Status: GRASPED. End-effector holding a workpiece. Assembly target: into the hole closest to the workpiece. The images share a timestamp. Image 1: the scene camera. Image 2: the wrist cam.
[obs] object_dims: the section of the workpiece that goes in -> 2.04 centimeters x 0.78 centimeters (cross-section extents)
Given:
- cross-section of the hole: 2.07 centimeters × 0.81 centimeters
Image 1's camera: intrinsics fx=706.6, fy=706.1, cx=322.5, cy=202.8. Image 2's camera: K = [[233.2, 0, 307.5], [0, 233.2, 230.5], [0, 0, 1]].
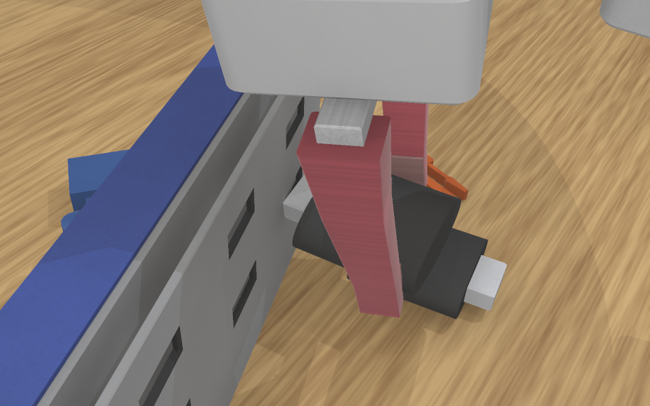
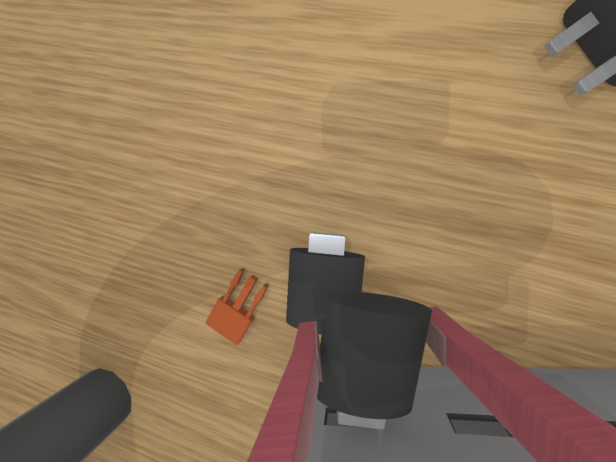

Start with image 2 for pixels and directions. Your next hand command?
Swing the workpiece's rear end 14 degrees to the left, pivoting on its tip. Roll it 9 degrees clockwise, as seen from its rear end. Move the workpiece 4.9 mm to the left and 3.7 mm further from the camera. Then push it straight in.
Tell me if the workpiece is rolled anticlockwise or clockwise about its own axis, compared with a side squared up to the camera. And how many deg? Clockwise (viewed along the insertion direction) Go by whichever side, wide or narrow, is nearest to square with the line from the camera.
19 degrees anticlockwise
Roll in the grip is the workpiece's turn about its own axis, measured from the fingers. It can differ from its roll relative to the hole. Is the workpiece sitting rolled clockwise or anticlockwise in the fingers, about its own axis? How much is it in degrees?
0 degrees
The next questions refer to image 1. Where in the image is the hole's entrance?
(294, 188)
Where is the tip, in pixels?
(296, 191)
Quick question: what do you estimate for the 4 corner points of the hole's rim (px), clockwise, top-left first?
(301, 164), (301, 180), (286, 213), (286, 197)
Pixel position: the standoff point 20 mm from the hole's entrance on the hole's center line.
(344, 199)
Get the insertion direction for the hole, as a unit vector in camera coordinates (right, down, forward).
[-0.97, -0.20, 0.17]
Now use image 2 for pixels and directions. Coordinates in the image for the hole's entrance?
(348, 417)
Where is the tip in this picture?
(359, 419)
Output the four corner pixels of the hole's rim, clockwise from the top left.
(327, 408), (370, 410), (371, 426), (325, 423)
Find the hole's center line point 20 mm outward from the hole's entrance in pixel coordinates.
(344, 377)
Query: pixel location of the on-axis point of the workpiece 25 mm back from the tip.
(367, 369)
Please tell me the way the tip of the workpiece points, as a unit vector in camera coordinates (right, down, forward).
[-0.12, 0.98, 0.14]
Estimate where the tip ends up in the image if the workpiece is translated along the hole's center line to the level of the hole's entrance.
(359, 424)
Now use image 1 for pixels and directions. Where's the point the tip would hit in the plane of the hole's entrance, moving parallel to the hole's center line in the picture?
(290, 190)
